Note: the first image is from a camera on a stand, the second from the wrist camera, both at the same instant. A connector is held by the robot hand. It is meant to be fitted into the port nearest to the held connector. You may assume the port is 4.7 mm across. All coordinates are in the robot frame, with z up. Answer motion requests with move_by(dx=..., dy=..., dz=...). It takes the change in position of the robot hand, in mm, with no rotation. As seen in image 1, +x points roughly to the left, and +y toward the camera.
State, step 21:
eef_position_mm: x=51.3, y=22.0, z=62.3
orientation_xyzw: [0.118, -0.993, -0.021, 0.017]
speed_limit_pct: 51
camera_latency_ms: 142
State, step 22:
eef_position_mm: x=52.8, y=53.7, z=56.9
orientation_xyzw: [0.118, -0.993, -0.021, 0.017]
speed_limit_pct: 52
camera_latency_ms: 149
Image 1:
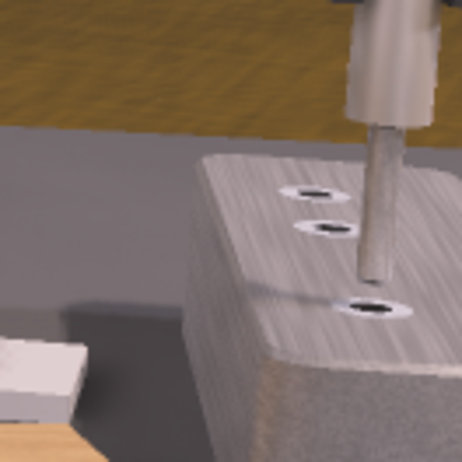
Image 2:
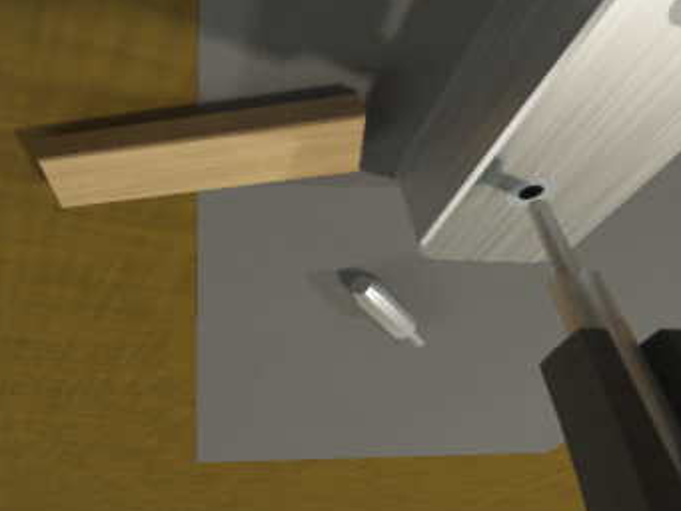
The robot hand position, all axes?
x=52.8, y=53.7, z=56.9
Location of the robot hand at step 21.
x=51.3, y=22.0, z=62.3
